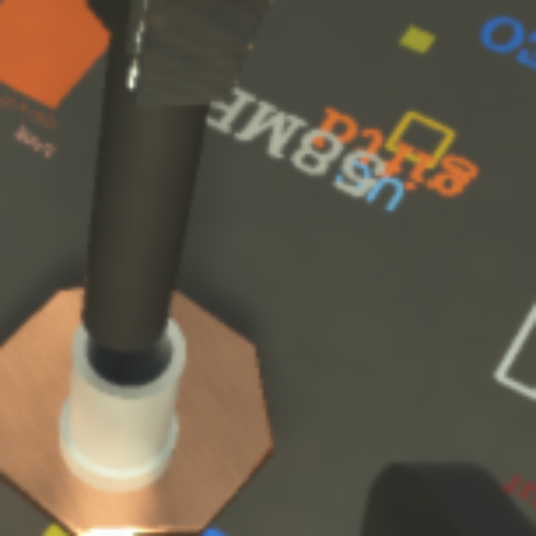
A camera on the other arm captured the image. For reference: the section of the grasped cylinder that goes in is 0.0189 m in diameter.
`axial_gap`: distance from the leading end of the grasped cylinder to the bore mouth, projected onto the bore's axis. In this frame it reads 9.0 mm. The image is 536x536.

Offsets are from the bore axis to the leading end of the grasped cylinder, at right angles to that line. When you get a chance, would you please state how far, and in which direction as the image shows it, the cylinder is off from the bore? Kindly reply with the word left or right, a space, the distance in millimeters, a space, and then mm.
left 1.8 mm
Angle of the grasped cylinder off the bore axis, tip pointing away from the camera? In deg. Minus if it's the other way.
-8
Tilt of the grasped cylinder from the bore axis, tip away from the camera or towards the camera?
Towards
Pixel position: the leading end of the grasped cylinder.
(124, 317)
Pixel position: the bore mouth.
(128, 349)
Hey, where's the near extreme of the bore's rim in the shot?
(124, 386)
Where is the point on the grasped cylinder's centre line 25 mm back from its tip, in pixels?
(136, 238)
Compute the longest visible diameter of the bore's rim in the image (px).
88
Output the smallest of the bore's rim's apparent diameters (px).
75
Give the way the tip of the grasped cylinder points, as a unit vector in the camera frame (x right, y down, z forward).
[-0.01, 0.60, 0.80]
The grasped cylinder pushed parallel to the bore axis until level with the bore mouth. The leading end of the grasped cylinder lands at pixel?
(121, 338)
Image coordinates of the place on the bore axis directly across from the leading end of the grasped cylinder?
(131, 327)
